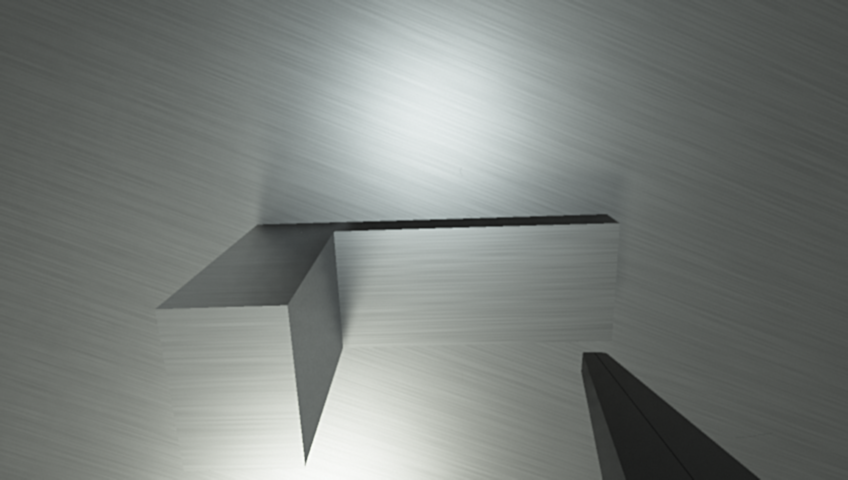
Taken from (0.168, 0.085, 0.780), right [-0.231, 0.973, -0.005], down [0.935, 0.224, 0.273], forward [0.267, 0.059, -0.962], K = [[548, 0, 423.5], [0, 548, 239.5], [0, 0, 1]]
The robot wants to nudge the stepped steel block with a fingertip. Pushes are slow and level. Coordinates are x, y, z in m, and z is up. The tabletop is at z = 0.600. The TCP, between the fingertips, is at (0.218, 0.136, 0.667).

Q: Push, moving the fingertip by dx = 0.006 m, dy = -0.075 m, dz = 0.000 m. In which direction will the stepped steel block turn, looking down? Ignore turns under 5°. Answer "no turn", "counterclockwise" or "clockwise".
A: counterclockwise

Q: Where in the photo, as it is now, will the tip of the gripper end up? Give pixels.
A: (264, 310)

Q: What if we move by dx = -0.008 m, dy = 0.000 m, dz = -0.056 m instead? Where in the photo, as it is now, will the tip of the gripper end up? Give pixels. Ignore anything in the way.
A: (549, 253)

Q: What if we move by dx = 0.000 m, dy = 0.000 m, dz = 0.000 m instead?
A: (590, 358)
